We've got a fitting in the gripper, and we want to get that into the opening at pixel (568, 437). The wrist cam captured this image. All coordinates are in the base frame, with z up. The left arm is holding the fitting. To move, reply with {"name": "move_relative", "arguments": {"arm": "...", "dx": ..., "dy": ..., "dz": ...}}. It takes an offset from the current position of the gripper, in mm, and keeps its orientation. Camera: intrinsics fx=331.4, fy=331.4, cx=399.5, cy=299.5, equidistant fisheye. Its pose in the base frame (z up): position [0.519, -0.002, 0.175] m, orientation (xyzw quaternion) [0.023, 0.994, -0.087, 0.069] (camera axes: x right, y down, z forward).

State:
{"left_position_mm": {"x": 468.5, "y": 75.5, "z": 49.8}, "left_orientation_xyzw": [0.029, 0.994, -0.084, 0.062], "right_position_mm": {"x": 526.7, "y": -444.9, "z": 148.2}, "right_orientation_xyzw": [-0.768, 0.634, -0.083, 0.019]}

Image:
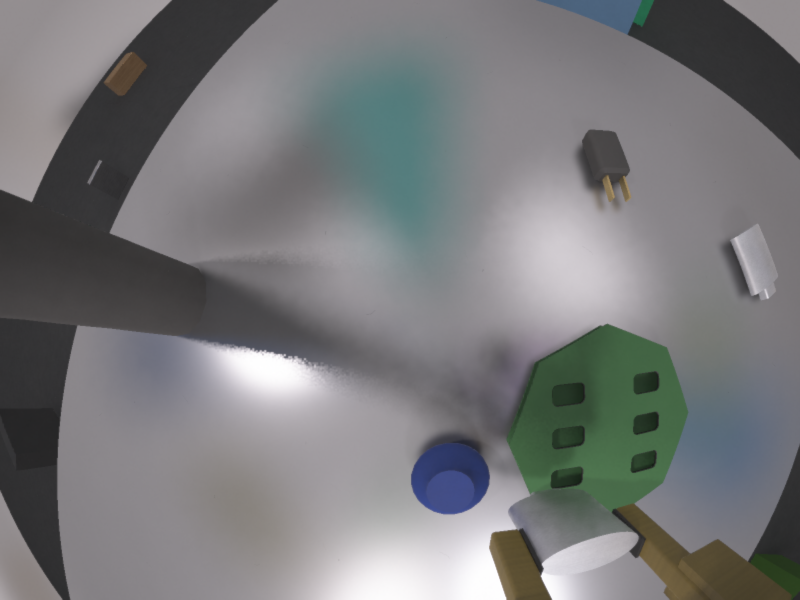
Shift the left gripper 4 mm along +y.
{"name": "move_relative", "arguments": {"arm": "left", "dx": 0.0, "dy": 4.0, "dz": 0.0}}
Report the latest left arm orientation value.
[0.029, 0.994, -0.084, 0.062]
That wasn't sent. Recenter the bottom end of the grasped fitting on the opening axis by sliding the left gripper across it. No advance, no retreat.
{"name": "move_relative", "arguments": {"arm": "left", "dx": -15.8, "dy": -27.2, "dz": 0.0}}
